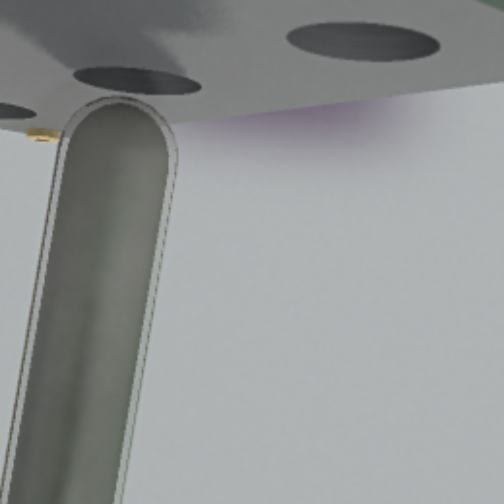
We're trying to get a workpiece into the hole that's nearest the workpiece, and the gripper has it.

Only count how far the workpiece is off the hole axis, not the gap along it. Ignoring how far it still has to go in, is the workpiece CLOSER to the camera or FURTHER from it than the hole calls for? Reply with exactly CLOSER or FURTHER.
CLOSER
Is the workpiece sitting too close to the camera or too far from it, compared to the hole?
Too close
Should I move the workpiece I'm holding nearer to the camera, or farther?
I should move it farther.
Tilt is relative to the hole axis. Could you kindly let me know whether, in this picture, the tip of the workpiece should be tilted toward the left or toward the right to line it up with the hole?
The tip should be tilted toward the left.
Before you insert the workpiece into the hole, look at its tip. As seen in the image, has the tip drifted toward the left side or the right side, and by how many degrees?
The right side, 6 degrees
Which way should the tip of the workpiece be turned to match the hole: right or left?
Left
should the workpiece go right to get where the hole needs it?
yes
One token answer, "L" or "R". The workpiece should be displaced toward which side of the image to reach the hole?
R
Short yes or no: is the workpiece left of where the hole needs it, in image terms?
Yes
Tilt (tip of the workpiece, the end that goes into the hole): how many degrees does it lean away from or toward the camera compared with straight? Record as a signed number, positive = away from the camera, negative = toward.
-2°
